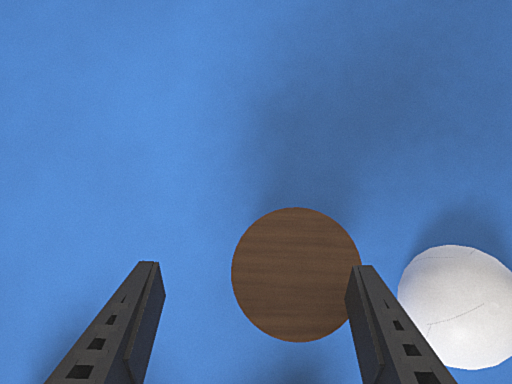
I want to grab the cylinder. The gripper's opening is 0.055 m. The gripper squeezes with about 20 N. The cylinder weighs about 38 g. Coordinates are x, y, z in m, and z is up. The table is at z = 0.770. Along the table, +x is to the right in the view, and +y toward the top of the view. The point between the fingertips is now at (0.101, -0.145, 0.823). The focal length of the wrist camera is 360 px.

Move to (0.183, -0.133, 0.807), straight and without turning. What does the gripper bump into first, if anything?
The cylinder
